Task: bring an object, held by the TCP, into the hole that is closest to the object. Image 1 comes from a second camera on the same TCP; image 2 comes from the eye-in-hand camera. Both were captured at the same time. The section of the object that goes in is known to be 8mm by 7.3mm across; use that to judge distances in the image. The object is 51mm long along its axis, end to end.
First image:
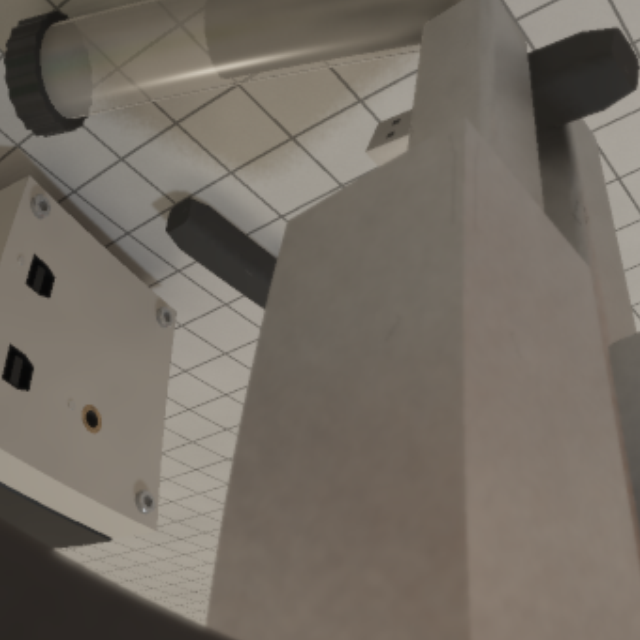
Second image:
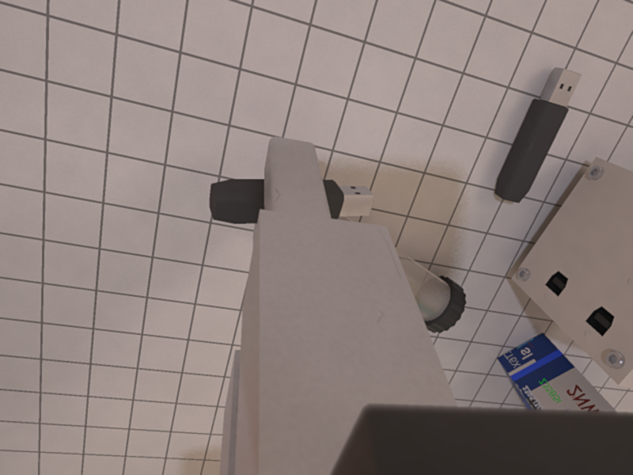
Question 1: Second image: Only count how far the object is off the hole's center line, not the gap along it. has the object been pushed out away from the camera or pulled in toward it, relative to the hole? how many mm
pushed out away from the camera, 1.4 mm
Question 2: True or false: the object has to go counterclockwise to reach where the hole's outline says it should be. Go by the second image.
True.
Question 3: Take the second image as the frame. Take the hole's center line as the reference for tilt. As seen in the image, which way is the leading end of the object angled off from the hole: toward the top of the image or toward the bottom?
top
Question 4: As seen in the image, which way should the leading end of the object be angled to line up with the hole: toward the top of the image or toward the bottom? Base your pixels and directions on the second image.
bottom
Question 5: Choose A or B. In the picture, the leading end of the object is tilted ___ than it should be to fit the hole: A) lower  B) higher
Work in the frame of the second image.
B
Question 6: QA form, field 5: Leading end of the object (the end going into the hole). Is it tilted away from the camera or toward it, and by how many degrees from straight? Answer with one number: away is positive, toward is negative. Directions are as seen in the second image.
11°
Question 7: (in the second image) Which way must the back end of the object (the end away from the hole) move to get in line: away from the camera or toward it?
Away from the camera
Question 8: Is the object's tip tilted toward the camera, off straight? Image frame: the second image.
No.
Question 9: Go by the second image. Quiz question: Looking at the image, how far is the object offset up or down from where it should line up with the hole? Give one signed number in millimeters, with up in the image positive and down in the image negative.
+3.7 mm
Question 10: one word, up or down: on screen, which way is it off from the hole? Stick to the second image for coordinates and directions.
up
